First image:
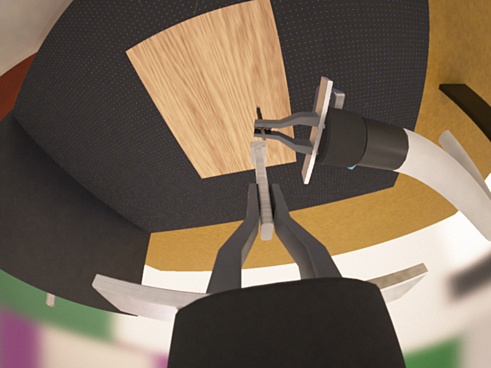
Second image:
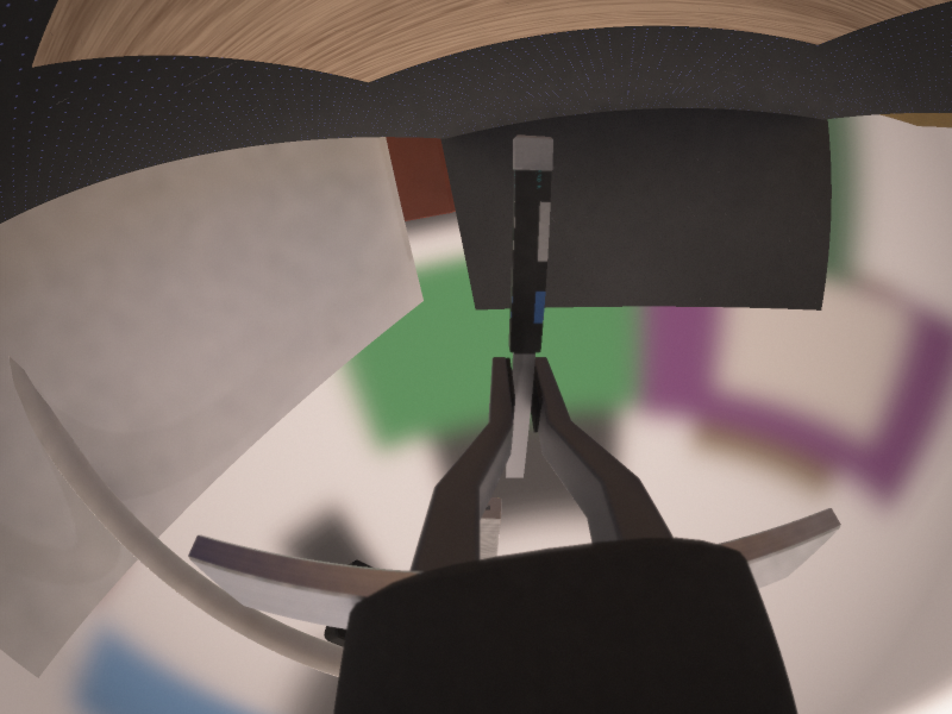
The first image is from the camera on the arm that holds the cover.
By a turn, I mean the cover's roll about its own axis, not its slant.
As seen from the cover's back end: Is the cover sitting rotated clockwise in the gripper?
no
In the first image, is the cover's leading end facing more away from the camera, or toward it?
away
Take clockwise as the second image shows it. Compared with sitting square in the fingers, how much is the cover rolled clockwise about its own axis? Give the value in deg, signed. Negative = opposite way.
4
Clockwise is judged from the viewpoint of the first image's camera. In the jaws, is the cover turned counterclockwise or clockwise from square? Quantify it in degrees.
counterclockwise, 4 degrees
